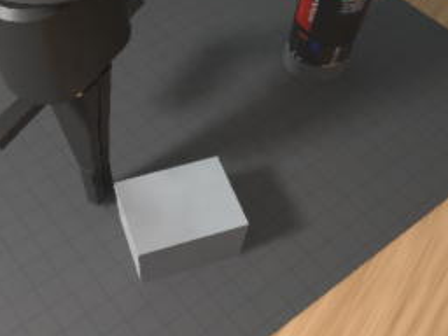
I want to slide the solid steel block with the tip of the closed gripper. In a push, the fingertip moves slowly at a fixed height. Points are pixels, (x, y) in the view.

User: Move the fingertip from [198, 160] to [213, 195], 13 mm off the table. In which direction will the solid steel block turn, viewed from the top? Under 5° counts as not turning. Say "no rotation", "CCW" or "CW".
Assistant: CW
